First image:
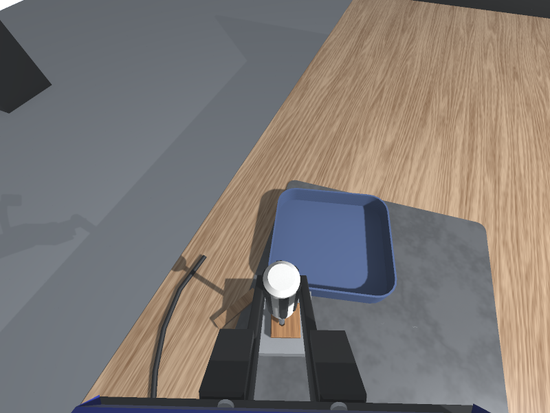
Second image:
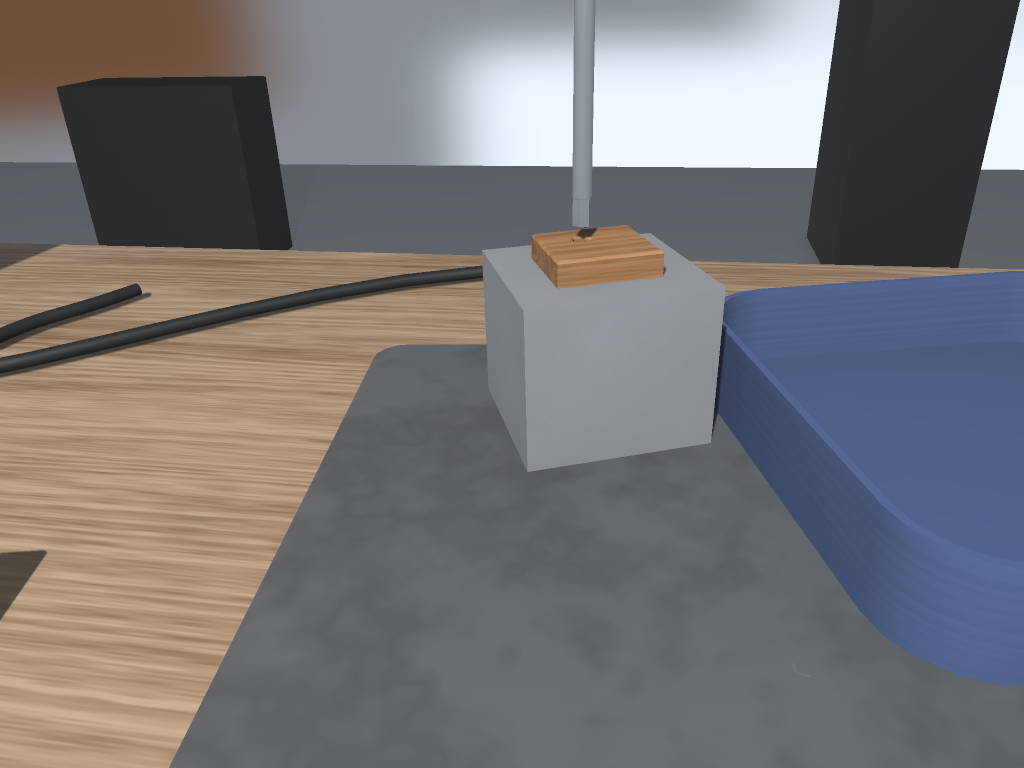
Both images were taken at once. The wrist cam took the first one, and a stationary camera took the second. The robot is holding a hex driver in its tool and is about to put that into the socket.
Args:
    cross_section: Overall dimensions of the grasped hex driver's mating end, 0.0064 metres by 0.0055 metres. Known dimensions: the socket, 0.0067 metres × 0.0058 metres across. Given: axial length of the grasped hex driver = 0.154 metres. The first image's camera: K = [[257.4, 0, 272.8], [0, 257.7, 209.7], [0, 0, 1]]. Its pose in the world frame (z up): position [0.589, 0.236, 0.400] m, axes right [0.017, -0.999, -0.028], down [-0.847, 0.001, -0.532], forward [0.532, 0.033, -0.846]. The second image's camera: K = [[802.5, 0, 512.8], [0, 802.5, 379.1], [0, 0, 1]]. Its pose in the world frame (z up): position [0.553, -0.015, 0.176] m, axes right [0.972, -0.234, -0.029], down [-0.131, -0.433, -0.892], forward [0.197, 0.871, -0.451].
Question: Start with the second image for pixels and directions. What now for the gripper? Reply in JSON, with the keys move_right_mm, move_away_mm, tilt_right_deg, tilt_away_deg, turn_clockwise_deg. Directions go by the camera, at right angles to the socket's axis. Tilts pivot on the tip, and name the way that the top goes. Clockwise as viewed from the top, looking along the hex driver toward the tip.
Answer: {"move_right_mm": -0.1, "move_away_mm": 0.0, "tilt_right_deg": 0, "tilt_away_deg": 0, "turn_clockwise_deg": 0}
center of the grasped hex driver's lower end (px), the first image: (281, 321)
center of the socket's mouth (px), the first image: (281, 322)
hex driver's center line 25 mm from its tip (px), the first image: (281, 317)
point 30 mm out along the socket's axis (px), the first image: (281, 317)
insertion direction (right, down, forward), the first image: [0.03, 0.53, 0.85]
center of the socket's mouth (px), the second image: (581, 239)
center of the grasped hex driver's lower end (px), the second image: (581, 226)
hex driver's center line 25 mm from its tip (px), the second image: (582, 149)
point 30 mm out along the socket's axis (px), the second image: (581, 148)
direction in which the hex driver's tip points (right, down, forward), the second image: [0.02, 0.89, 0.45]
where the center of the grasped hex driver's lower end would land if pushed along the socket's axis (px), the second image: (581, 239)
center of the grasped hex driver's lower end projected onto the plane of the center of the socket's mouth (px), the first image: (281, 322)
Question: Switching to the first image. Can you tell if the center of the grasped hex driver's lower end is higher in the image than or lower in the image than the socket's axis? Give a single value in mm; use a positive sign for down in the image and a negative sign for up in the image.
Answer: -0.1
